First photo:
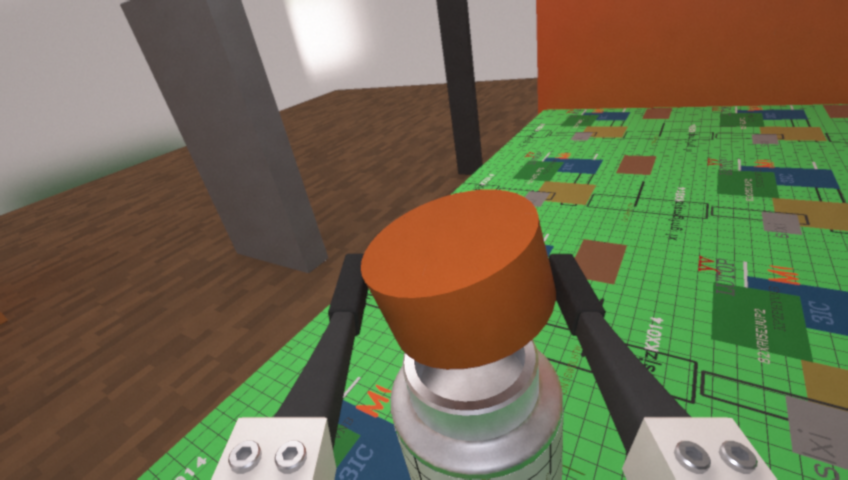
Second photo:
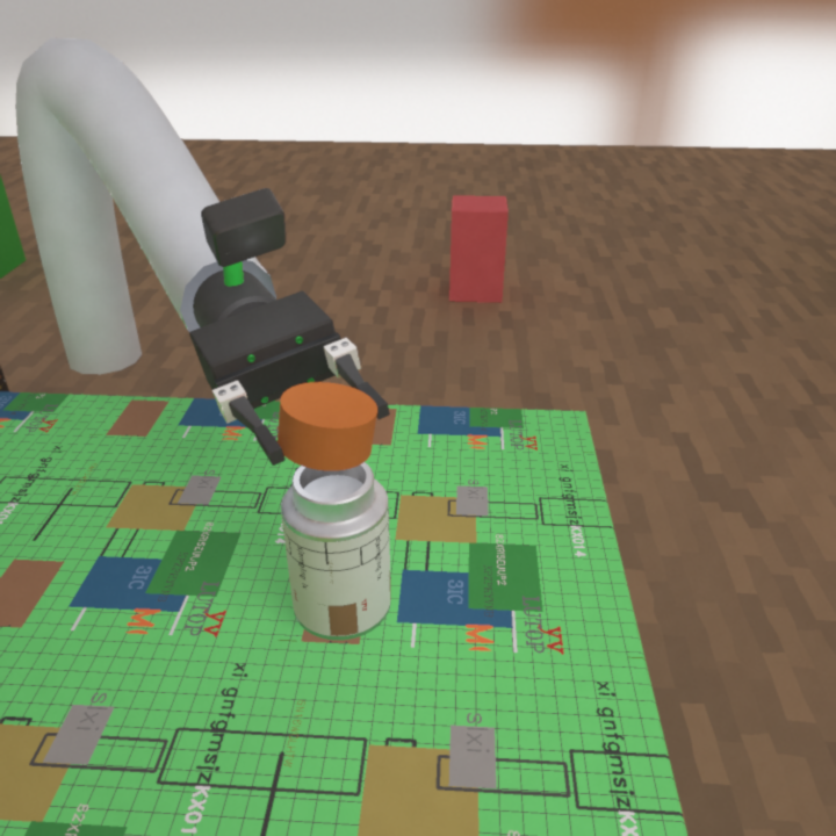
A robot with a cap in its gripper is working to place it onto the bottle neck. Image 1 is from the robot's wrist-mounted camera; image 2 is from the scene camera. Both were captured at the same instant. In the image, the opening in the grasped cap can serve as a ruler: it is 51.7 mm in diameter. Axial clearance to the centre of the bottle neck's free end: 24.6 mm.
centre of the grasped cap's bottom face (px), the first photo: [470, 303]
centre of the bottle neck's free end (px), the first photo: [468, 353]
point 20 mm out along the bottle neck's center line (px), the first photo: [462, 313]
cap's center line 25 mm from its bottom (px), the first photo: [448, 243]
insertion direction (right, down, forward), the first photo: [0.16, 0.85, 0.50]
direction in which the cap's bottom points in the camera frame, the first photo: [0.33, 0.81, 0.48]
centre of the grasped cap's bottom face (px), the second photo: [324, 445]
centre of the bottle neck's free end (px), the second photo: [332, 477]
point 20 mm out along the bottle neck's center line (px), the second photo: [330, 450]
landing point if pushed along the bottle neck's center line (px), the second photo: [327, 478]
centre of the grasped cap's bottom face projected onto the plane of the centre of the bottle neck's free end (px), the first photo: [477, 354]
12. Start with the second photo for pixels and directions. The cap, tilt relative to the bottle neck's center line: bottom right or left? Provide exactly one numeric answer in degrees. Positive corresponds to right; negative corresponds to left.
-10
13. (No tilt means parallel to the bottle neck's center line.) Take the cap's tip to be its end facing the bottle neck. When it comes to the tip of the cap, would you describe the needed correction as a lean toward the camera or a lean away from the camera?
Away
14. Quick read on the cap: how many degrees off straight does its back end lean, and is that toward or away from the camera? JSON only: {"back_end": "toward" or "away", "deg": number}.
{"back_end": "away", "deg": 3}
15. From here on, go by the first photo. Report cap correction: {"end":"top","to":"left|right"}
{"end":"top","to":"right"}
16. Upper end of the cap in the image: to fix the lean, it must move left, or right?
right
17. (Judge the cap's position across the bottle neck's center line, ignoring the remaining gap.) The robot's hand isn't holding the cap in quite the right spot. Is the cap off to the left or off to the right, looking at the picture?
It's off to the right.
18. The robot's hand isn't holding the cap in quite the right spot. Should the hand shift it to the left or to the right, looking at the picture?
It should shift it to the left.
